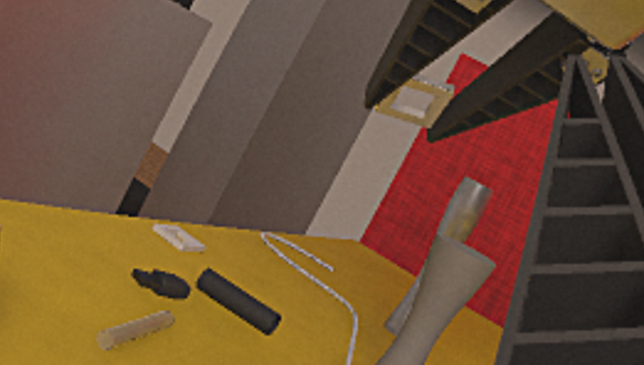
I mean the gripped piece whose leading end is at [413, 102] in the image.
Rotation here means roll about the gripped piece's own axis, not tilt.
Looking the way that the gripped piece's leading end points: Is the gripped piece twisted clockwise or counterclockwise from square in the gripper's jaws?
clockwise
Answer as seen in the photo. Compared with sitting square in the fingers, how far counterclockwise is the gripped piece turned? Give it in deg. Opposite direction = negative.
15.2
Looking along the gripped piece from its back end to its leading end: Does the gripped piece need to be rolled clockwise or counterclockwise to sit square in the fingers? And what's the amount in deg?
15.2 deg counterclockwise
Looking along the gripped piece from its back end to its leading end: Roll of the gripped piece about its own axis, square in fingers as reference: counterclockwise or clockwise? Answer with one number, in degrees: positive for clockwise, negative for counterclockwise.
15.2
